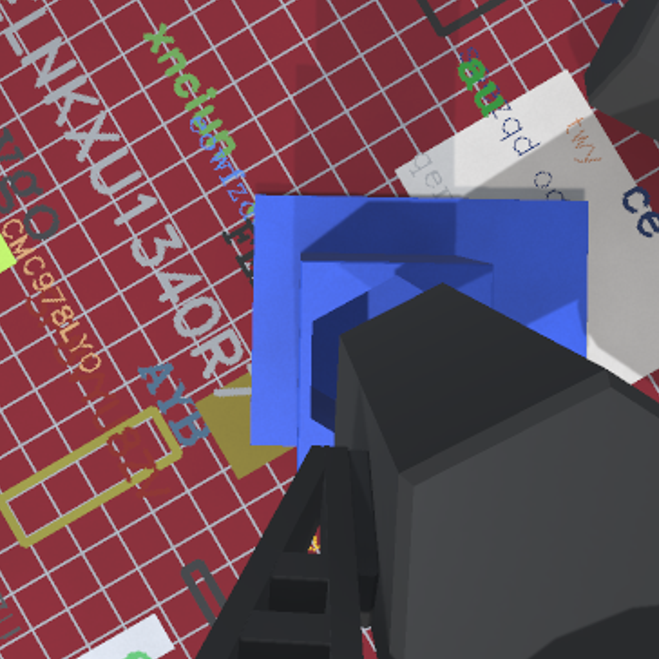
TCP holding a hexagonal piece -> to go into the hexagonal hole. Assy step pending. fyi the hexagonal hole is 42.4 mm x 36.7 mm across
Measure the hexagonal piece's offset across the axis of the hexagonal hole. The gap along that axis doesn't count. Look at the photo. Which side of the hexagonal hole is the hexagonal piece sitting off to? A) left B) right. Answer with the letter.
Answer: B
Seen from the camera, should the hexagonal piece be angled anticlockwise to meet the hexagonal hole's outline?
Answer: Yes
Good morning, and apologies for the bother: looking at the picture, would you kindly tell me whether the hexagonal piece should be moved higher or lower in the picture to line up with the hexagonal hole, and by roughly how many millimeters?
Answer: Lower, by 1.0 mm
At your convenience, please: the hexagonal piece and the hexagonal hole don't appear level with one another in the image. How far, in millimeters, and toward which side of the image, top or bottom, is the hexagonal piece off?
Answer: Toward the top, 1.0 mm
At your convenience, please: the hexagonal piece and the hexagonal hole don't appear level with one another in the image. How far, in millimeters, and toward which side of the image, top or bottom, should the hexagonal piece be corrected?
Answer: Toward the bottom, 1.0 mm
